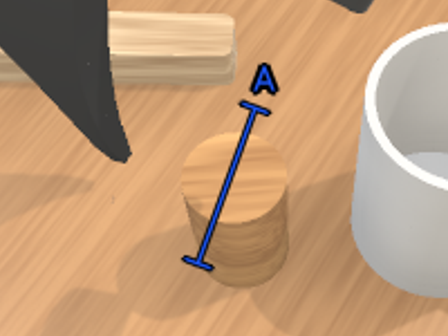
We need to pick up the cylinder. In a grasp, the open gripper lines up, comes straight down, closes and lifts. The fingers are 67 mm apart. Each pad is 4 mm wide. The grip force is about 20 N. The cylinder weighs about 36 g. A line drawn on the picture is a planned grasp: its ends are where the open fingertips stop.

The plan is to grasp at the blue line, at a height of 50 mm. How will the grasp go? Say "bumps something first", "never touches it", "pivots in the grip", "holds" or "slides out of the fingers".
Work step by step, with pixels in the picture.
Open fingertips: [197, 263] and [255, 108]
Way in: clear.
The fingers overlap it by 4 mm from their tips.
Width at the pads: 37 mm
Once gripped, the pads press on it about 5° from head-on.
Weight: about 36 g
Center of mass: [239, 214], 3 mm horizontally from the middle of where it's gripped
The pads can hold that.
Answer: holds
